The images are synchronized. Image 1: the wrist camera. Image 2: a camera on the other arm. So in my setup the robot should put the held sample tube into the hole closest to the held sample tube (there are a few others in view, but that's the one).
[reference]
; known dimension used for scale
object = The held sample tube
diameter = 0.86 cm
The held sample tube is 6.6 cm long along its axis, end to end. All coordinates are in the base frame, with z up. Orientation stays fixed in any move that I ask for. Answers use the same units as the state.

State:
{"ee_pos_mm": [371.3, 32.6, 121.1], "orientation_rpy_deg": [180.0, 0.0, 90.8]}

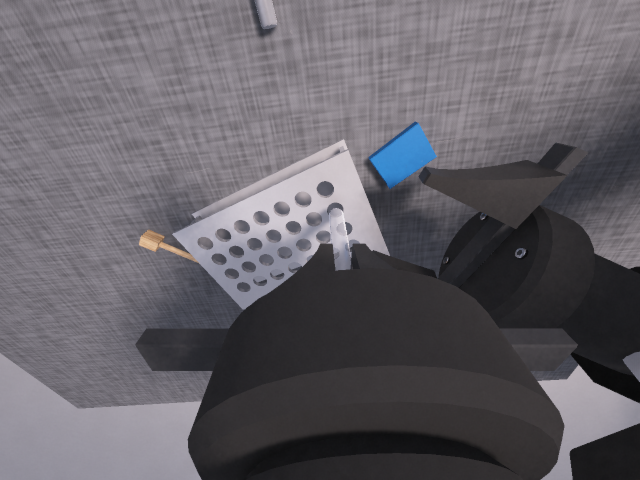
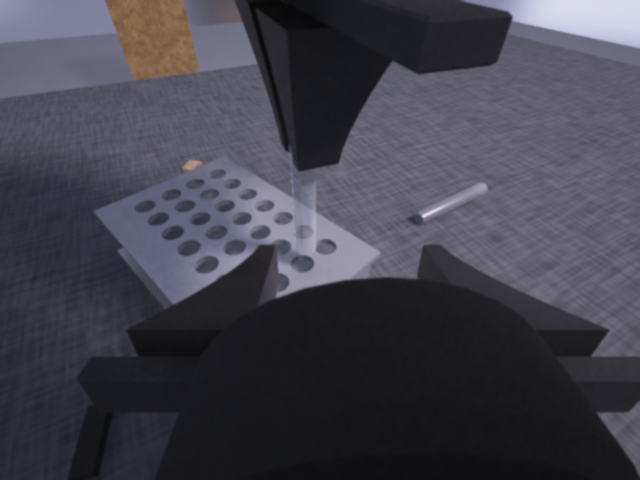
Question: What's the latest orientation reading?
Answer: [180.0, 0.0, 90.8]
